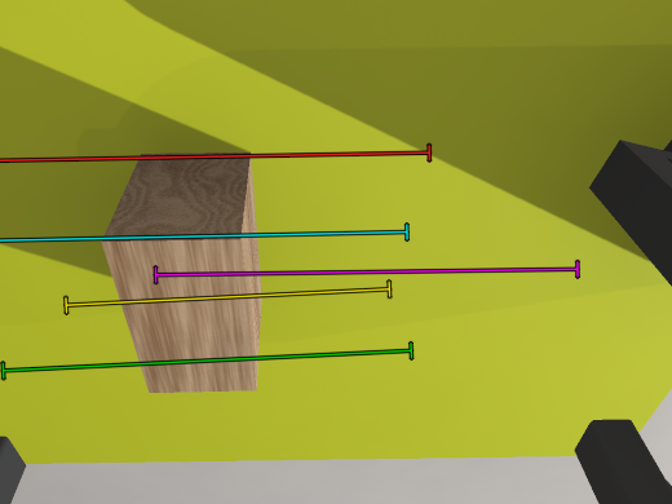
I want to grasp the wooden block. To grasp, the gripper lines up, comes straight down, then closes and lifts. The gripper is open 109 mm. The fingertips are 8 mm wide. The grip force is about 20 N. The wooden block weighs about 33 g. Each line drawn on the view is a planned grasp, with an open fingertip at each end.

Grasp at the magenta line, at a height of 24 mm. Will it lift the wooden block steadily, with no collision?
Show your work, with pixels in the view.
Open fingertips: (155, 274) and (577, 269)
Way in: a finger hits the wooden block at (121, 302).
Answer: No.
